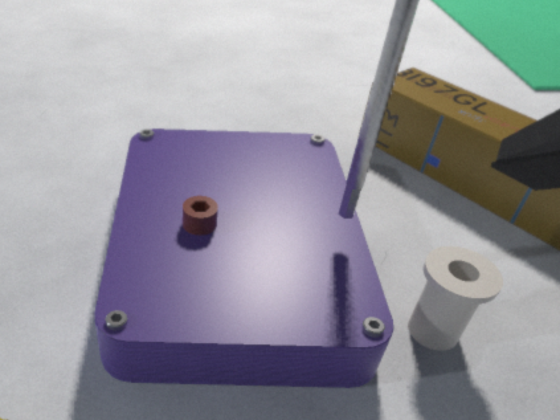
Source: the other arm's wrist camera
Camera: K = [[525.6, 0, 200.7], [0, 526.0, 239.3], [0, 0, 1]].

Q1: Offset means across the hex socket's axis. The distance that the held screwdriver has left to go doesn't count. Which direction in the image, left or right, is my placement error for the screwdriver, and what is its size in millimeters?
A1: Right, 38.2 mm
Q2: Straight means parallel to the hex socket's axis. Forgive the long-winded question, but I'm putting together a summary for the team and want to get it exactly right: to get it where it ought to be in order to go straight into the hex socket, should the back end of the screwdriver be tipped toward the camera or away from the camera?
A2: Away
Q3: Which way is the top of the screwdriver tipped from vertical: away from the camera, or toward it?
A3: toward
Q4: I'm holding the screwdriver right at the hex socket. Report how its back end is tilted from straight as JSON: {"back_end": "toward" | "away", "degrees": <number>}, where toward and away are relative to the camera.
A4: {"back_end": "toward", "degrees": 1.9}
